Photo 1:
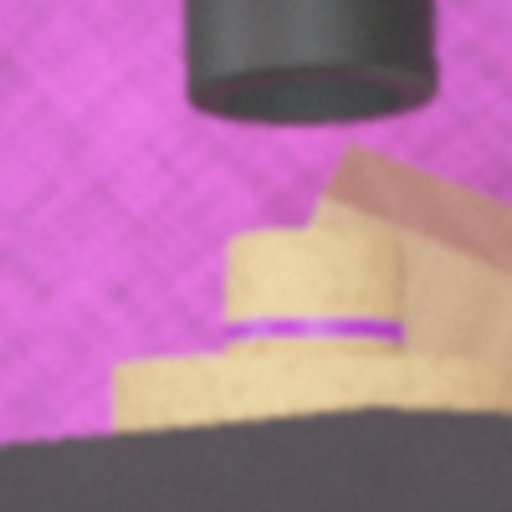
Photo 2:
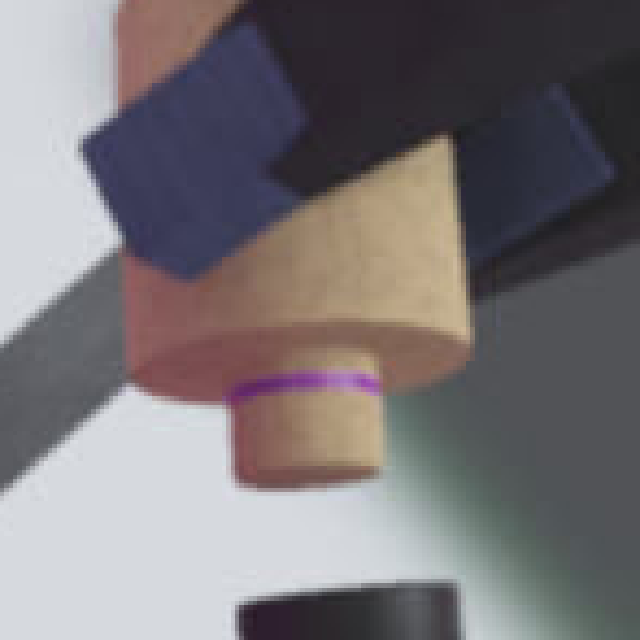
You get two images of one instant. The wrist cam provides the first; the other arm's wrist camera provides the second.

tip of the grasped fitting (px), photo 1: (315, 242)
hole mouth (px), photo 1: (311, 101)
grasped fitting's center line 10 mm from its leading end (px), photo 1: (315, 387)
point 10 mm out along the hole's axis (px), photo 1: (315, 246)
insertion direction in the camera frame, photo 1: [-0.03, -0.98, 0.20]
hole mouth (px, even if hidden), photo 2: (346, 593)
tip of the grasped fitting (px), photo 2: (309, 478)
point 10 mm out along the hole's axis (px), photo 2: (334, 466)
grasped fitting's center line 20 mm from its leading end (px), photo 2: (290, 236)
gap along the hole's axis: 9.4 mm
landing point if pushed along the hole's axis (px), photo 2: (320, 597)
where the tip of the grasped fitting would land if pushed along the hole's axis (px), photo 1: (311, 108)
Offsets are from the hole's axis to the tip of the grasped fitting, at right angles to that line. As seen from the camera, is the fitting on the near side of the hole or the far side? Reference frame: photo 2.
far
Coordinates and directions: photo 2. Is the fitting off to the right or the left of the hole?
It's off to the left.
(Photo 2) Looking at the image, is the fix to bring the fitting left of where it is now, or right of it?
The fix is to bring it right.
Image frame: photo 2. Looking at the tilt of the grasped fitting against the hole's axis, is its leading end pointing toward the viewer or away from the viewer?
toward
